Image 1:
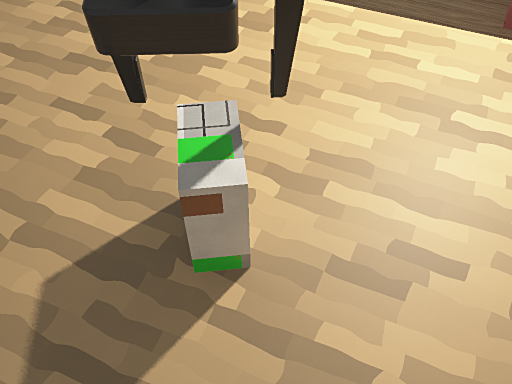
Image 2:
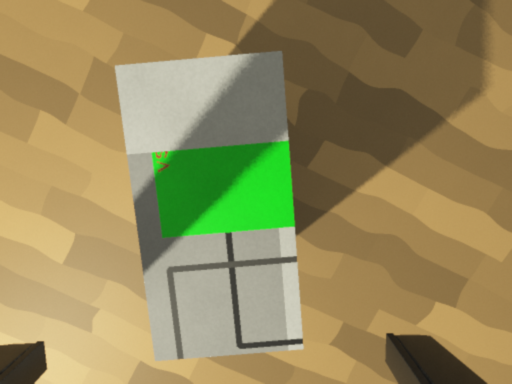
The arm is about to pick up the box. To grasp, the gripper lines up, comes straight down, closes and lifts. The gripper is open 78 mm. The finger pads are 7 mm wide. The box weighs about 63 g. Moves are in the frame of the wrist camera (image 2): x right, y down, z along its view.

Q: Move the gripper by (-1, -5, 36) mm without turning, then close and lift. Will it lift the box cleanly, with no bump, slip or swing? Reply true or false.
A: true

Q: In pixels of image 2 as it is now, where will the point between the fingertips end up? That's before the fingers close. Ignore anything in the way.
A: (226, 287)

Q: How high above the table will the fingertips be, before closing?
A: 60 mm

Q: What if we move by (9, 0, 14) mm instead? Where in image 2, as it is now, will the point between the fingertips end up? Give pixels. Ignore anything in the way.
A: (254, 327)

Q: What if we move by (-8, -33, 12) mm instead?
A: (190, 205)

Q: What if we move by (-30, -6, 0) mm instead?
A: (85, 322)

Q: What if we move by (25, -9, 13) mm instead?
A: (316, 296)

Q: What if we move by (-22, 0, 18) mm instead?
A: (144, 322)

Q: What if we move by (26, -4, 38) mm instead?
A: (306, 288)
